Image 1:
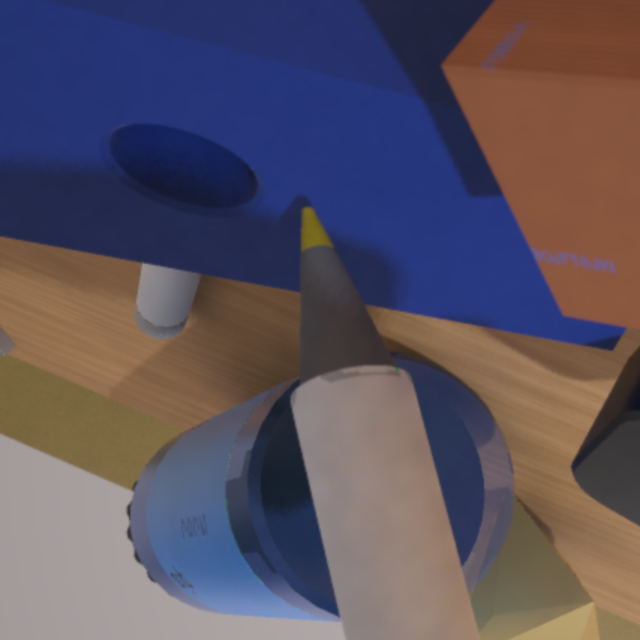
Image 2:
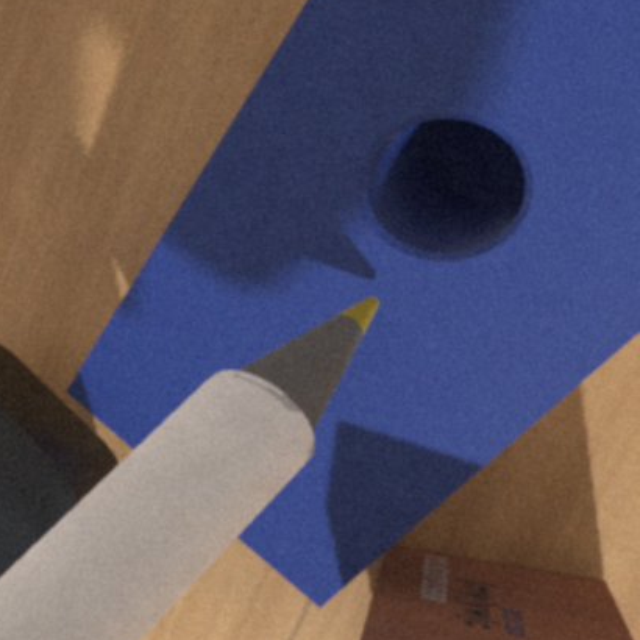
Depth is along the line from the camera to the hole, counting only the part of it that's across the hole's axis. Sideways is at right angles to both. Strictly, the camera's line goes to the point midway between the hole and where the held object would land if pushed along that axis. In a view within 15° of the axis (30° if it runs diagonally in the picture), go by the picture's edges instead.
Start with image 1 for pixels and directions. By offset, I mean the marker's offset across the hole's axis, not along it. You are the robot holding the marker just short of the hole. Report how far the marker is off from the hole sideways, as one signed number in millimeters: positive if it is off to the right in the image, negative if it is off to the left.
+12.5 mm
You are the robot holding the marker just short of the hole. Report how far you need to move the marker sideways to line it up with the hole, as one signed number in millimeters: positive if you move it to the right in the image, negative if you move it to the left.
-12.5 mm
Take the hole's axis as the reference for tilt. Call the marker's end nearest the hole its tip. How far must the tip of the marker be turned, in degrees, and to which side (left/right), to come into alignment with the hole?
20 degrees, right
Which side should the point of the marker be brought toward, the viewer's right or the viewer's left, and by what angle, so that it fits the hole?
The viewer's right, 20°
